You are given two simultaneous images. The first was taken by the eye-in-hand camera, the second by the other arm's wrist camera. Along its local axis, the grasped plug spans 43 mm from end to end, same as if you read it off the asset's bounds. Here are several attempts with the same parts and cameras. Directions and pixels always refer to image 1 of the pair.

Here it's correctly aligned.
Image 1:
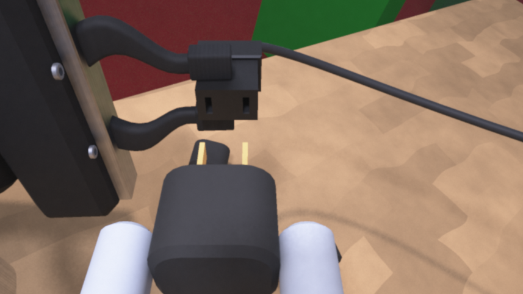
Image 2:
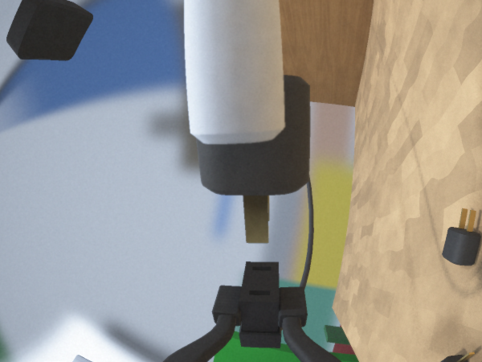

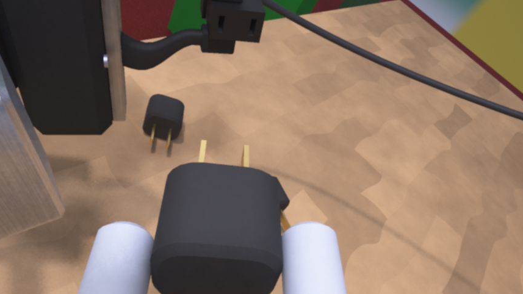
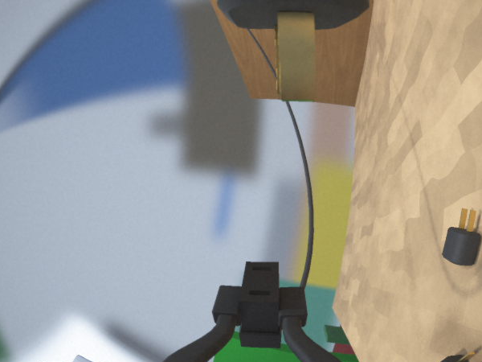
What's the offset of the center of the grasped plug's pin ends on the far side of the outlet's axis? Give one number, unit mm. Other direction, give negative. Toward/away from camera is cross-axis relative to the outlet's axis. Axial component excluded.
5.8

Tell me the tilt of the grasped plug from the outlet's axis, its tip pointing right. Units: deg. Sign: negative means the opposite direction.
9
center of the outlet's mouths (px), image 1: (236, 25)
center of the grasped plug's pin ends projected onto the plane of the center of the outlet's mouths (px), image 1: (208, 44)
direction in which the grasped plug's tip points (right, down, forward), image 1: [0.00, -0.73, 0.68]

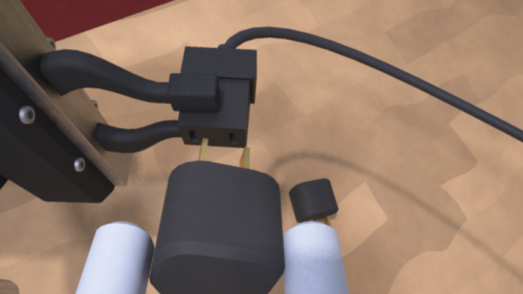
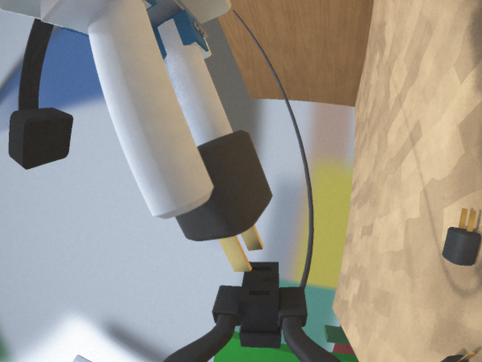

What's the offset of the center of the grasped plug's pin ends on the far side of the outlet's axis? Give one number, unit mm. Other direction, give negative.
-4.5

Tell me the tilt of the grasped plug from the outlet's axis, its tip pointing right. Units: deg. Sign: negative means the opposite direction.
-1
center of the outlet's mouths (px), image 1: (213, 137)
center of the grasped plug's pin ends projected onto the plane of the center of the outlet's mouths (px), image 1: (226, 132)
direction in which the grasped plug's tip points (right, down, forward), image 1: [0.00, -0.73, 0.68]

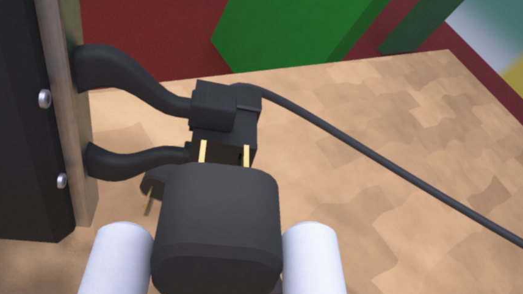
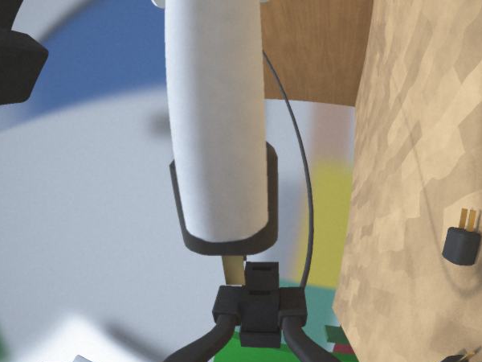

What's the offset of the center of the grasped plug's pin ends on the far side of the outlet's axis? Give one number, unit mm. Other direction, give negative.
-8.1

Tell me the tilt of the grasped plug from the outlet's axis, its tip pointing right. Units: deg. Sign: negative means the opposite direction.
0
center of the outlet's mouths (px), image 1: (221, 157)
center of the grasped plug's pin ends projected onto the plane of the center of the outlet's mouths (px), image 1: (225, 140)
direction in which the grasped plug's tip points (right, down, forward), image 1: [0.00, -0.73, 0.68]

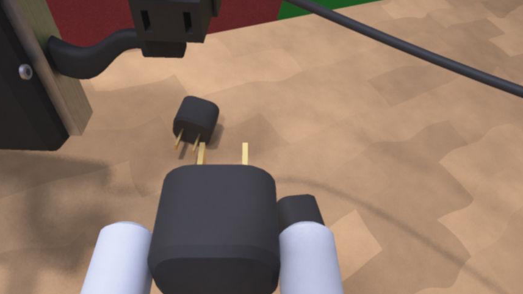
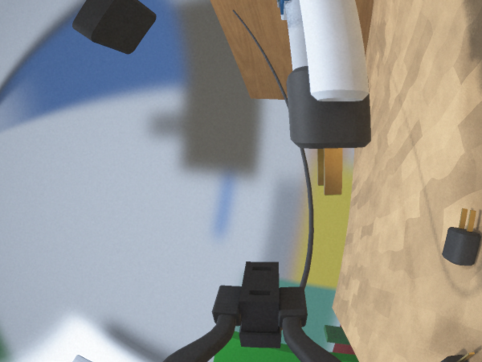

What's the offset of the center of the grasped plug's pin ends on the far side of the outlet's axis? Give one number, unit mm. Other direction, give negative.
17.7

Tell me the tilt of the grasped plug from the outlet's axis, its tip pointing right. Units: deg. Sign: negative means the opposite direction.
-4
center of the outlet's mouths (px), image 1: (167, 22)
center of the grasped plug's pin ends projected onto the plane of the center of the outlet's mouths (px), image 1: (234, 93)
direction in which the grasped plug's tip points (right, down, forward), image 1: [0.00, -0.73, 0.68]

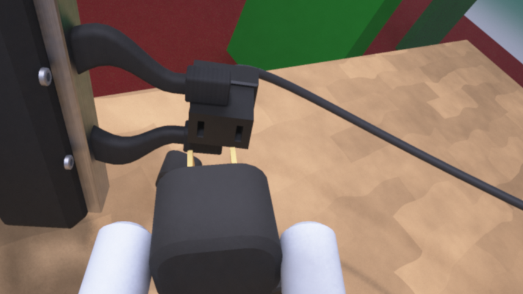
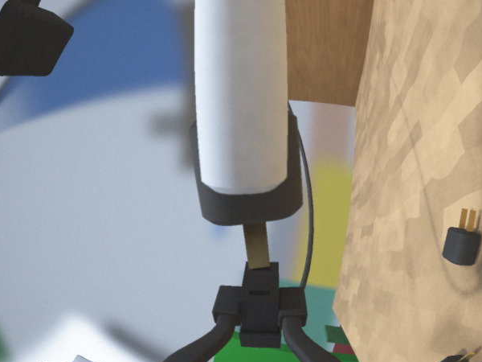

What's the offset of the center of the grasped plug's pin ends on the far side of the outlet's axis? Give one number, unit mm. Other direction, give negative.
-0.6

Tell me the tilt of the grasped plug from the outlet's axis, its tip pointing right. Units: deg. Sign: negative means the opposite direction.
-6
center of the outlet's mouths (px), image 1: (219, 131)
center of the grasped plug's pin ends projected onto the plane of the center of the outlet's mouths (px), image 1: (215, 129)
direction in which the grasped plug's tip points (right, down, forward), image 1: [-0.11, -0.67, 0.73]
